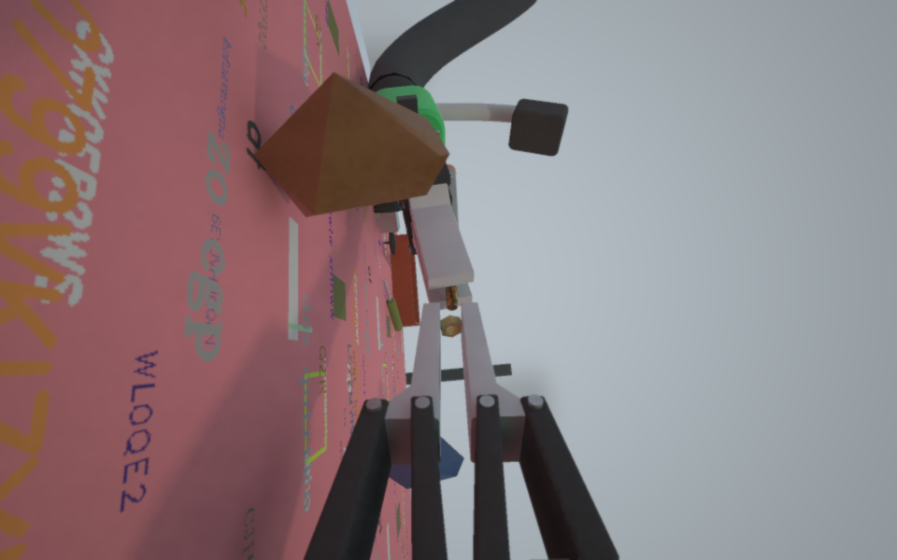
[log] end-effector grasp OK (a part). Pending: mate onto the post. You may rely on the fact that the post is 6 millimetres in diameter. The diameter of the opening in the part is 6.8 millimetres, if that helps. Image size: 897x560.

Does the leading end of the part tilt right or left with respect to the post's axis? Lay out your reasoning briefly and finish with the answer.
Leading end at (449, 322)
10 mm back along its center line: (454, 338)
If it were straight, that would be at (450, 340)
The difference has a component of 3.9 px right
At about 2.18 px/mm, that's 3.9 / 2.18 = 1.8 mm
Its back end leans asin(1.8 / 10) = 10° that way, so its leading end points left
So: left
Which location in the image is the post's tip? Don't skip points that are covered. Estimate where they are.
(452, 307)
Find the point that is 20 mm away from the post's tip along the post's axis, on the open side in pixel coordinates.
(453, 343)
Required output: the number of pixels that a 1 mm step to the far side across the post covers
1.2
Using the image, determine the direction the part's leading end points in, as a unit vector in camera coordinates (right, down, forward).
[-0.20, -0.68, 0.70]
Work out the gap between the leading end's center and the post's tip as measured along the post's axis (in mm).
8.3
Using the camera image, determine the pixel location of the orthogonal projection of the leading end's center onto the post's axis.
(452, 321)
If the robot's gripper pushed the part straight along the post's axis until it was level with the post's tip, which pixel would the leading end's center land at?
(449, 307)
